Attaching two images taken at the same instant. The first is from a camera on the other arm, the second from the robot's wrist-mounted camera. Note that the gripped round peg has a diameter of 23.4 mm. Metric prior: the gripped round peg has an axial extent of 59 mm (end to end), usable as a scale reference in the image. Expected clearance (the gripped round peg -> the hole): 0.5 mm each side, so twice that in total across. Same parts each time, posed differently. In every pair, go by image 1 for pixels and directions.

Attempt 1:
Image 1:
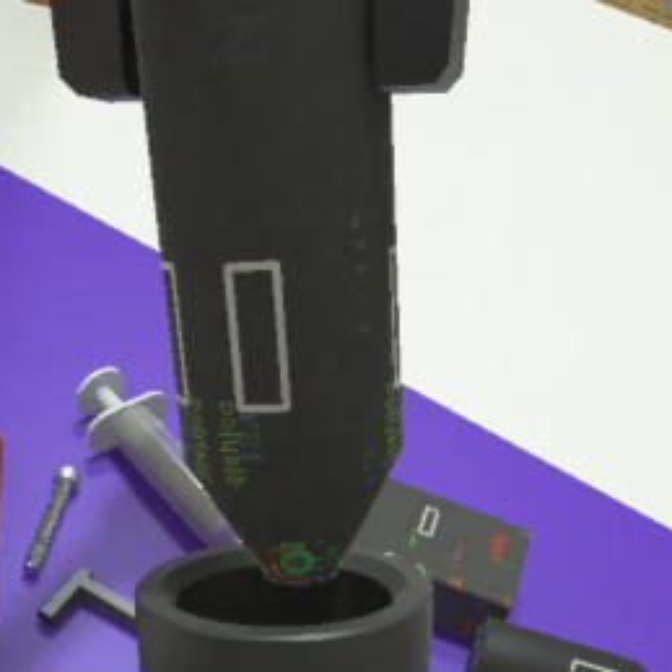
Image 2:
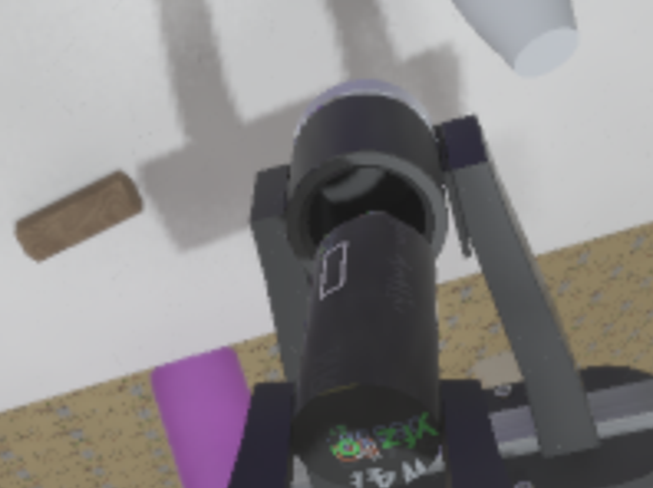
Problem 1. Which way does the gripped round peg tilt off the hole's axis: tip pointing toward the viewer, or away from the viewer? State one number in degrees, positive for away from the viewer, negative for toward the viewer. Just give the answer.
2

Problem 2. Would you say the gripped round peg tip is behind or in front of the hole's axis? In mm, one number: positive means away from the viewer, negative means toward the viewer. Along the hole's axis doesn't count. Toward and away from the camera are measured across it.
-0.2

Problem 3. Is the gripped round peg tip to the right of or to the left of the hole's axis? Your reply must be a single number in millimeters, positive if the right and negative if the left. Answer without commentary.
2.1

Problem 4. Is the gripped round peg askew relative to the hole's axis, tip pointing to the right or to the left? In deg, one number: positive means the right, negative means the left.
3

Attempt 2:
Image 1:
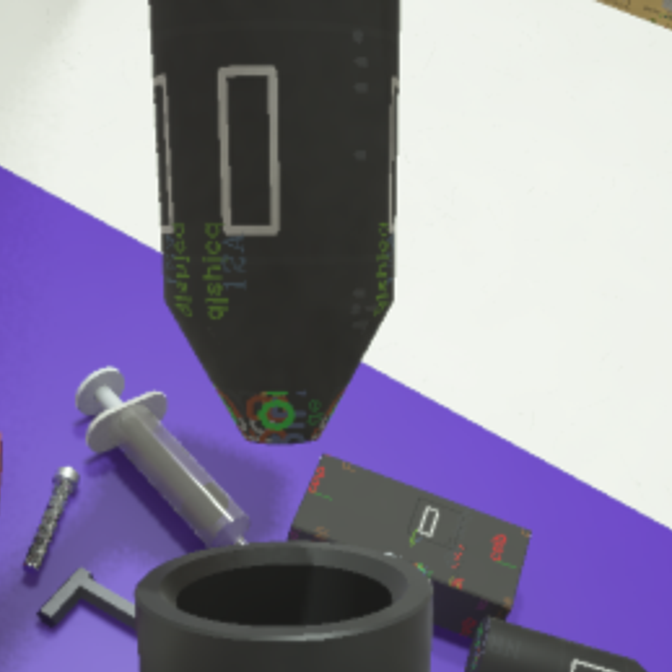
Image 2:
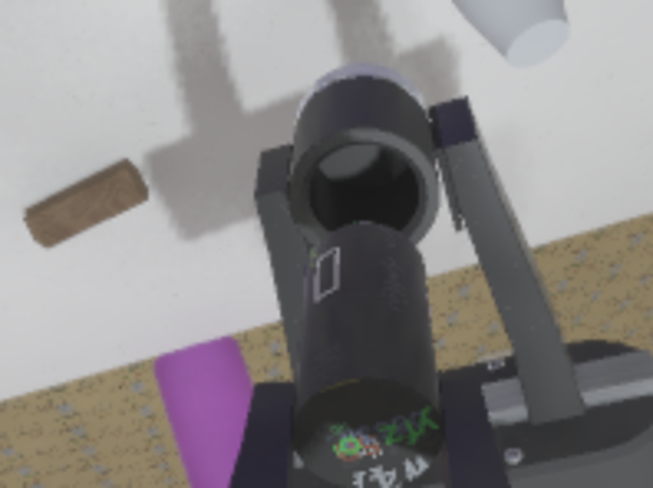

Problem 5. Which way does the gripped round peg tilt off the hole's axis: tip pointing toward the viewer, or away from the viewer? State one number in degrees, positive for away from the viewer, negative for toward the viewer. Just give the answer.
0

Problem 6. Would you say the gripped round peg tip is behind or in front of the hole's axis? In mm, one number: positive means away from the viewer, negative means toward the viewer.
0.0

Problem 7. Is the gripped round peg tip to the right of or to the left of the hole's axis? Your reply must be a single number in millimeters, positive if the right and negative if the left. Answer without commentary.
0.0

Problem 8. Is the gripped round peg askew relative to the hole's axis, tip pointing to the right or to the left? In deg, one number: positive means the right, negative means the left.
0

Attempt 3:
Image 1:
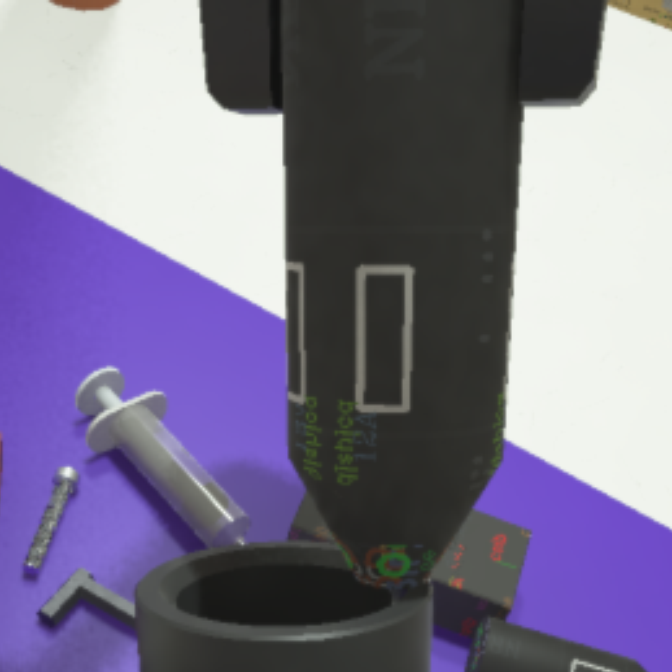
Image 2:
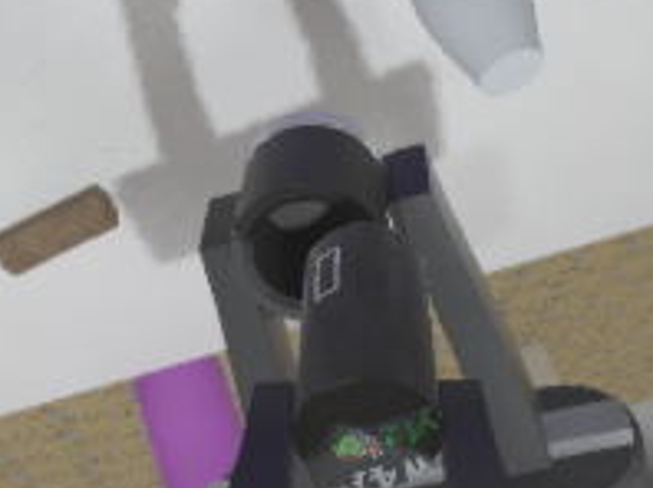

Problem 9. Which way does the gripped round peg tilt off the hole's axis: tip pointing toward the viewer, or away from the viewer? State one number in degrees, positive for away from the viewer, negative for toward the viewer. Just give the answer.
0

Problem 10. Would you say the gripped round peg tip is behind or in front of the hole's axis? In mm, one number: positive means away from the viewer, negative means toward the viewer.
1.6

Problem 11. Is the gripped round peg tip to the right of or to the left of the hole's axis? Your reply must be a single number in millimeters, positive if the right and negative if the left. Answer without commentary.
12.2

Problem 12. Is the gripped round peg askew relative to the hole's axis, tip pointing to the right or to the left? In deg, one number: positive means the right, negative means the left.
0
